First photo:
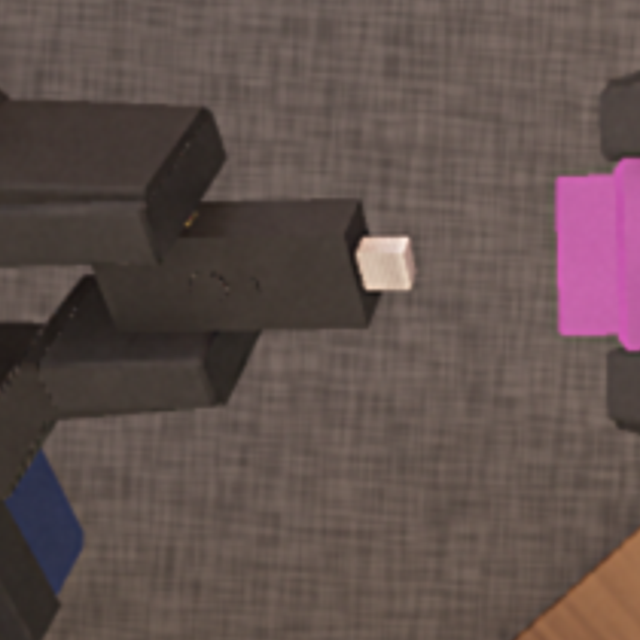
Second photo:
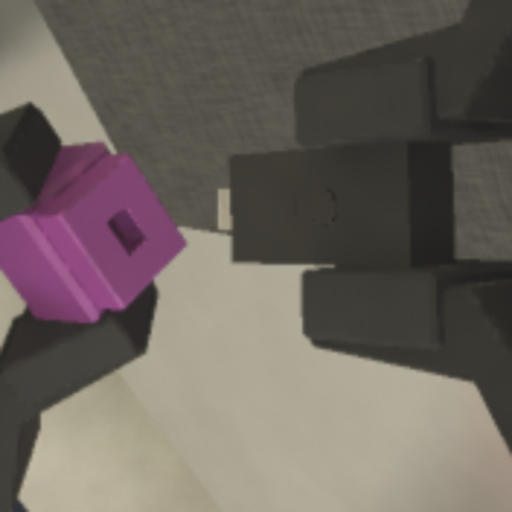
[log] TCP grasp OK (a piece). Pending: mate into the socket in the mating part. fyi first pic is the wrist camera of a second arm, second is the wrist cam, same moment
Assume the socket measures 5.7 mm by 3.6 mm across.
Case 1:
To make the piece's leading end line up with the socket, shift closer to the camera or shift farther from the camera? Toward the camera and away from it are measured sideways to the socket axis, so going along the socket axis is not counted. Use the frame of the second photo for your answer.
Closer
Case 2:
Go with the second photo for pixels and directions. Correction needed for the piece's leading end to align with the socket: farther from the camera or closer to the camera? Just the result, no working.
Closer
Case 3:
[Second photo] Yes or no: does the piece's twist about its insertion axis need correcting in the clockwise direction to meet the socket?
No
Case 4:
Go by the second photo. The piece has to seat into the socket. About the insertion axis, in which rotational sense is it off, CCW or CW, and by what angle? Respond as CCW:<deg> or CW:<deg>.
CW:36
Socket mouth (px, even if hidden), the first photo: (567, 255)
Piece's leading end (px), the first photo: (409, 263)
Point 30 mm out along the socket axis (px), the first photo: (296, 263)
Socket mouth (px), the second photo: (127, 230)
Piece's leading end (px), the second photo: (226, 209)
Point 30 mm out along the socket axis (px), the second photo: (270, 227)
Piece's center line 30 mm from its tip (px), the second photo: (401, 204)
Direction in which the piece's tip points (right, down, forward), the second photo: [-0.69, 0.04, 0.72]
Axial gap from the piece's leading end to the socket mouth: 0.0184 m
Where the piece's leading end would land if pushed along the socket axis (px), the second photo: (143, 212)
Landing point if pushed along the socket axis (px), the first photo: (572, 258)
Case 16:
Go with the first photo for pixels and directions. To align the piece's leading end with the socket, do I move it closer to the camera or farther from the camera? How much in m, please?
Closer, 0.0036 m
